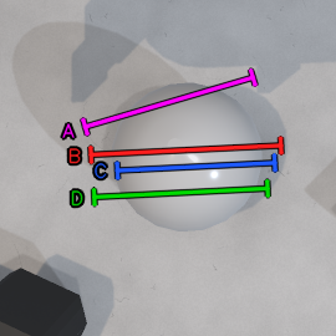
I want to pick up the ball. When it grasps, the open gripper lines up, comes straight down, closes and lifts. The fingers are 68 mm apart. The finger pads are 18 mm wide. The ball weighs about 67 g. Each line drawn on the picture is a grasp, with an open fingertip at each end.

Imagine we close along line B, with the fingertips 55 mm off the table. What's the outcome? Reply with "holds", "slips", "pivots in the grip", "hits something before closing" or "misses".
slips
